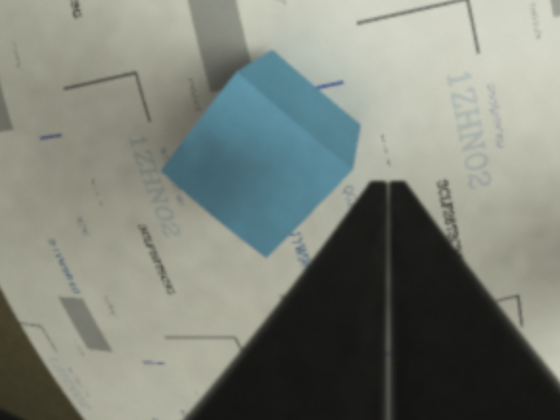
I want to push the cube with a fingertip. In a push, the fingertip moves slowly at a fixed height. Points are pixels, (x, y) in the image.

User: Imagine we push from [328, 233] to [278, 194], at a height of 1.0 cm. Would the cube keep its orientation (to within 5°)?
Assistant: No.
